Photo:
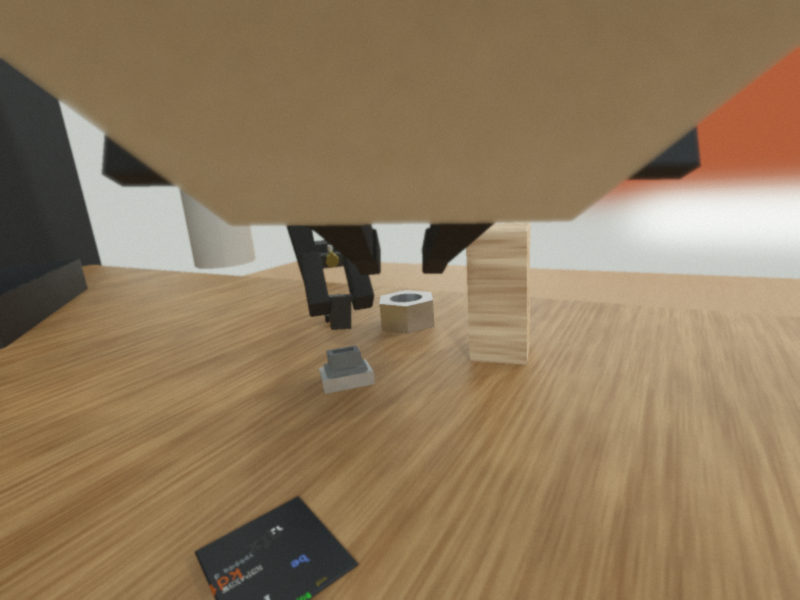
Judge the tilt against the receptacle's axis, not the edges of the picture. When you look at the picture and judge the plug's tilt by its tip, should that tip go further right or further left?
The tip should go further right.

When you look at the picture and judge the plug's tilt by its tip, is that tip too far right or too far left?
The tip is too far left.

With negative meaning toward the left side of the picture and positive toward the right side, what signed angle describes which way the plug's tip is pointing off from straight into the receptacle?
-6°

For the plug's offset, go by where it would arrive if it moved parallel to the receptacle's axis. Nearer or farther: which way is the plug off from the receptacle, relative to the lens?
Nearer

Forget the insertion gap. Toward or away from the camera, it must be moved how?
Away from the camera
